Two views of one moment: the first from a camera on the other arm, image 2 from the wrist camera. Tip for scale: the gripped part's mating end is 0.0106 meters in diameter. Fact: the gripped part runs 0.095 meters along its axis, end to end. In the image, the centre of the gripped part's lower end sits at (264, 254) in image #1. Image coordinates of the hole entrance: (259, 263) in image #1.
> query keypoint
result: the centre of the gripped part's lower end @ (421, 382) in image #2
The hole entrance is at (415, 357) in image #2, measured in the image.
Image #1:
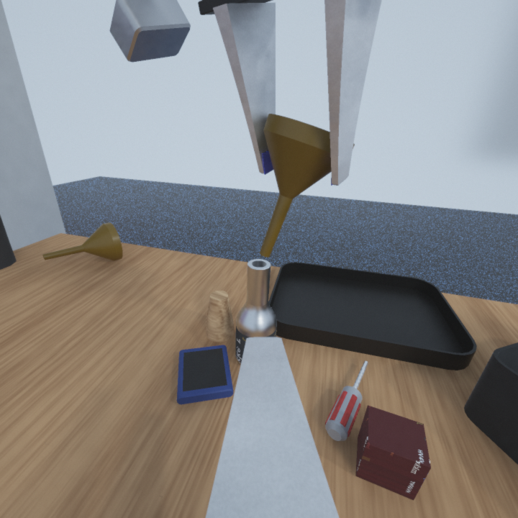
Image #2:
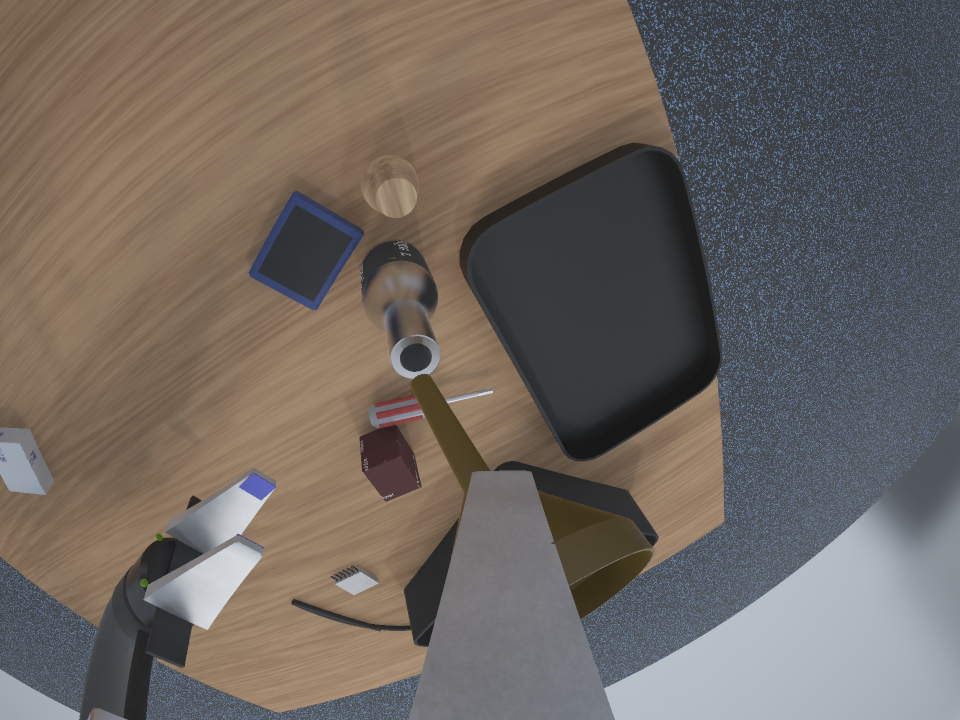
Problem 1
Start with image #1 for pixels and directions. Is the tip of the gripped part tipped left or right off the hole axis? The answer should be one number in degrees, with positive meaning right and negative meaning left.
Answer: -16
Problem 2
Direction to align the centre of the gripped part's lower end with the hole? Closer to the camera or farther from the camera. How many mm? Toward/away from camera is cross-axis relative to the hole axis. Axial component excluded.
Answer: 2.8 mm farther
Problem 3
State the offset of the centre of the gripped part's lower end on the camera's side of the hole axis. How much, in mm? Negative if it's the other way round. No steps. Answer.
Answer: 2.8
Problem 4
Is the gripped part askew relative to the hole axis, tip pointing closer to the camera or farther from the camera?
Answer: closer
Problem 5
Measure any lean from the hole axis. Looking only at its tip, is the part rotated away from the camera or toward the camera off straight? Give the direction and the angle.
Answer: Toward the camera, 3°
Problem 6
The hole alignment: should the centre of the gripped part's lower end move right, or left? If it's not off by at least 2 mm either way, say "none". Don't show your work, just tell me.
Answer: left
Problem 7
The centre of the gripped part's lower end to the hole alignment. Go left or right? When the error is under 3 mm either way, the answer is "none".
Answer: left
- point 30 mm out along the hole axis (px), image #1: (260, 229)
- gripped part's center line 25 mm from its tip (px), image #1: (275, 226)
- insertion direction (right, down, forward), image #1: [-0.03, 0.90, 0.43]
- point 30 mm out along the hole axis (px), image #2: (428, 403)
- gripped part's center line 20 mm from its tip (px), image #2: (442, 420)
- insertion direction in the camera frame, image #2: [-0.26, -0.50, 0.83]
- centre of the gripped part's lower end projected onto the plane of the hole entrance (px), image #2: (417, 368)
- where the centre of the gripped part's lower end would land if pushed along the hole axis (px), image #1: (263, 265)
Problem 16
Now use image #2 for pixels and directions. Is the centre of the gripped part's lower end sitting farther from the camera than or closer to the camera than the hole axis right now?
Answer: farther
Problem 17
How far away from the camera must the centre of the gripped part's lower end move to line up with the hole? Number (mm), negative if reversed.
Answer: -4.9
